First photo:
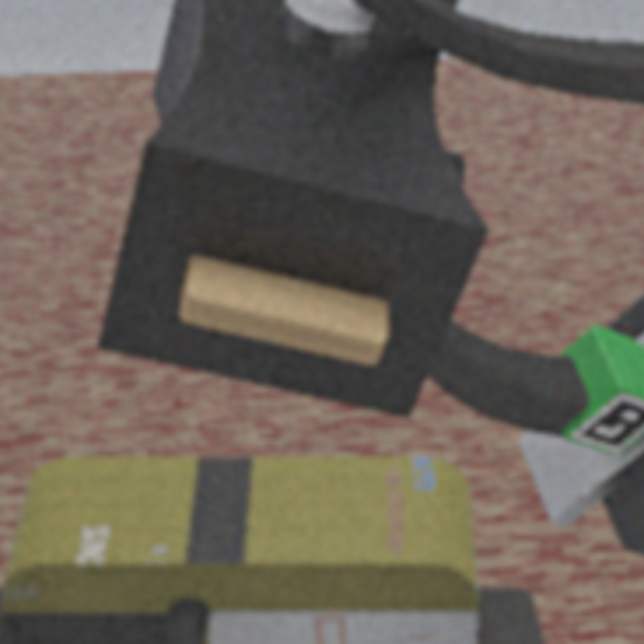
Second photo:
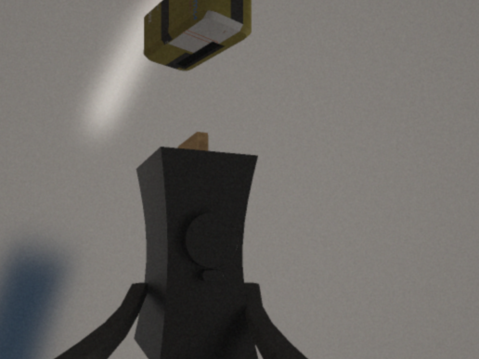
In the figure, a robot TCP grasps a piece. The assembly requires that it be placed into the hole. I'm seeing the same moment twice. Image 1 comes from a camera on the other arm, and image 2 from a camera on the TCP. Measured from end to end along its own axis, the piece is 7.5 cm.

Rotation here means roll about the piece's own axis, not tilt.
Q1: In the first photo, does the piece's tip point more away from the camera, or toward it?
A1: Toward
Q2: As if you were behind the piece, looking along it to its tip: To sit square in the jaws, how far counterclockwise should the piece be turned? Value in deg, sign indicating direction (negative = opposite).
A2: 22
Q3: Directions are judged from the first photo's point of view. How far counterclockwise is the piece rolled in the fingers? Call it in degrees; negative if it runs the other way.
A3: 22
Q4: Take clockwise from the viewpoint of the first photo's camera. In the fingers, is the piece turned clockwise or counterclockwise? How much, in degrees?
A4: Counterclockwise, 22 degrees
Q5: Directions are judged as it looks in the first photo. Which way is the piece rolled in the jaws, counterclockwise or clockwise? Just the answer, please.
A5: Counterclockwise
